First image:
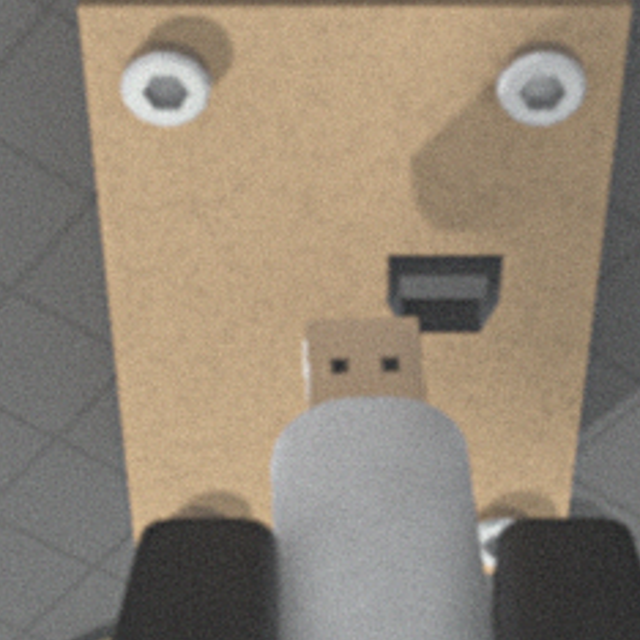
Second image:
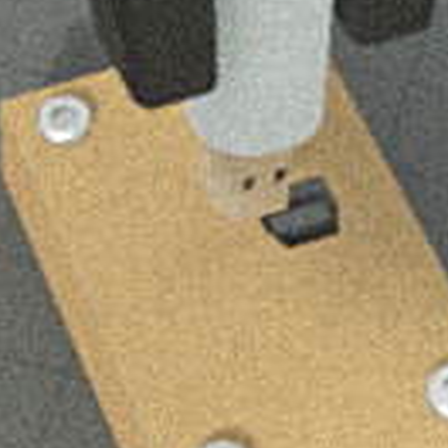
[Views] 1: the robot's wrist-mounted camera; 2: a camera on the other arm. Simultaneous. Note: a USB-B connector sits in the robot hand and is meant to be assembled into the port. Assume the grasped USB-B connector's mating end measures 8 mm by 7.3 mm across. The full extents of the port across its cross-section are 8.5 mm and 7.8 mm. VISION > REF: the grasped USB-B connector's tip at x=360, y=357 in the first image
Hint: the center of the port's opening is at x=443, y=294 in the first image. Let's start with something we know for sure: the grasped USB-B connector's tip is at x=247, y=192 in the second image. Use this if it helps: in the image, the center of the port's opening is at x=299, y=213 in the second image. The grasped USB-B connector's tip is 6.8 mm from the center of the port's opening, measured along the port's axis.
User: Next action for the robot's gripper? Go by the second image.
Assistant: Tilt the USB-B connector's tail end 7° nearer to the camera, pivoting on its tip. Shift the USB-B connector 5.6 mm to the right and 2.8 mm further from the camera. Then push it straight in.
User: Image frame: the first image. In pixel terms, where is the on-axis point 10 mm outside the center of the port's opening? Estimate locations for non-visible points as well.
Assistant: x=448, y=388
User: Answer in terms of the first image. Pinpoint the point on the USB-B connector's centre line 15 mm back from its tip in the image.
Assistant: x=372, y=493
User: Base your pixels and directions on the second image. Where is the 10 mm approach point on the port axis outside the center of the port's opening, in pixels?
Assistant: x=305, y=157
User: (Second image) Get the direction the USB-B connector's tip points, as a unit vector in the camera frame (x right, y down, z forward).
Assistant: [-0.01, 0.72, 0.69]
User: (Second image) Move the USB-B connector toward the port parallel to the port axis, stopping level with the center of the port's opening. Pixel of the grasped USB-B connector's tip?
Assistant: x=244, y=229
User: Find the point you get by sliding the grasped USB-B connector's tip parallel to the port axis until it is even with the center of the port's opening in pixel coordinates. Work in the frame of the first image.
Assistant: x=359, y=294
